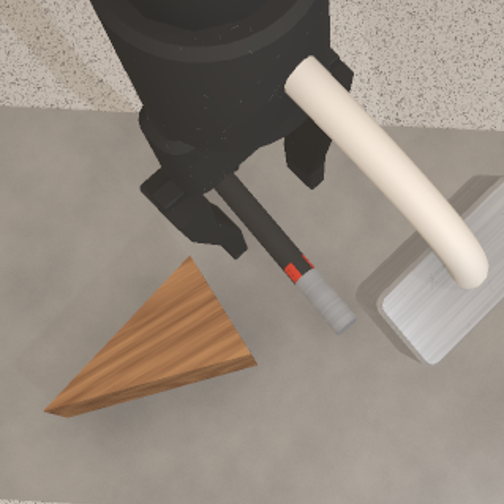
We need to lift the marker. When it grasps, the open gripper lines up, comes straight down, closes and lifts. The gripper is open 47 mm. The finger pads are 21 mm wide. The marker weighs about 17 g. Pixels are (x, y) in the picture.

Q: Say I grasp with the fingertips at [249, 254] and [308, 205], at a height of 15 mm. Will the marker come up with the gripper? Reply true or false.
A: false
